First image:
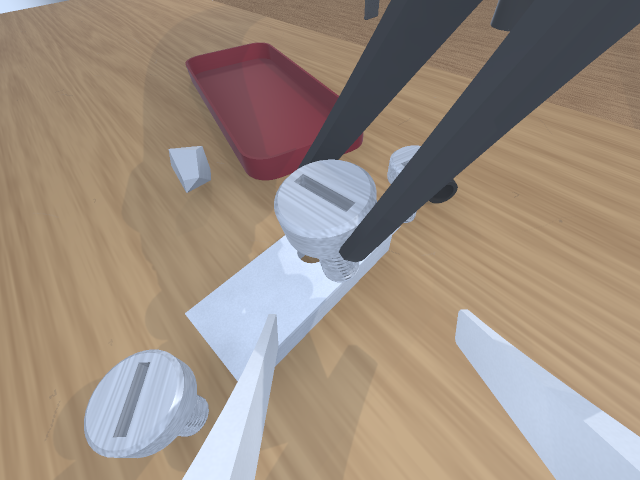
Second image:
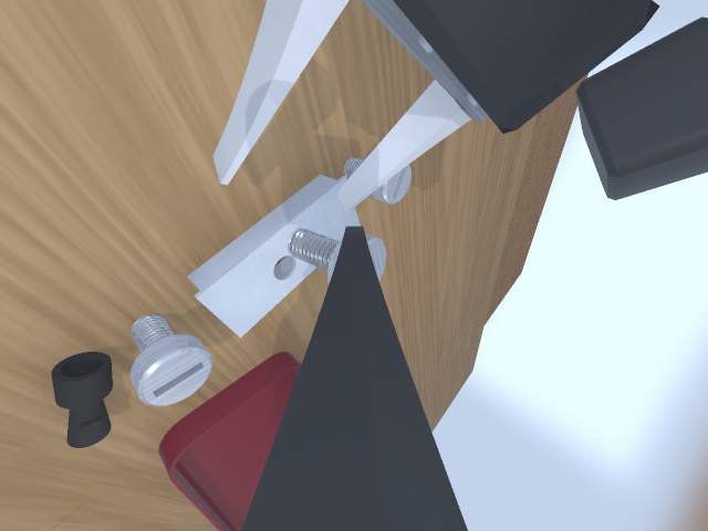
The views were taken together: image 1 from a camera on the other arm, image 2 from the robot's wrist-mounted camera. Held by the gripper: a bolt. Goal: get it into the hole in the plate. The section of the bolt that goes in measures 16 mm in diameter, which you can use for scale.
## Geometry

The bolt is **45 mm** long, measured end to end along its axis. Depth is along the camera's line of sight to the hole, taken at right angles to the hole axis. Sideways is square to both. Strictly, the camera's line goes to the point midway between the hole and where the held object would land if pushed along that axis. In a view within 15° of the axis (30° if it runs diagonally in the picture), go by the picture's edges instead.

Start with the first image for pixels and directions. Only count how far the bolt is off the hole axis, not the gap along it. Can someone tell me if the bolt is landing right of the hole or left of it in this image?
It's landing right of it.
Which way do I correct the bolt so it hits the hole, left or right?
left
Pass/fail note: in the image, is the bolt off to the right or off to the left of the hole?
Off to the right
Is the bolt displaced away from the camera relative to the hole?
No
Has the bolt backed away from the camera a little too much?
No
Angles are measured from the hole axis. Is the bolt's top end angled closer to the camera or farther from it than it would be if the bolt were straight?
It's angled closer to the camera.
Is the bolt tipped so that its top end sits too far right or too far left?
left
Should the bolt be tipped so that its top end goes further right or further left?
right
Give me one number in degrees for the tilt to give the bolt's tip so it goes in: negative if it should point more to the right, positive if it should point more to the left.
+7°
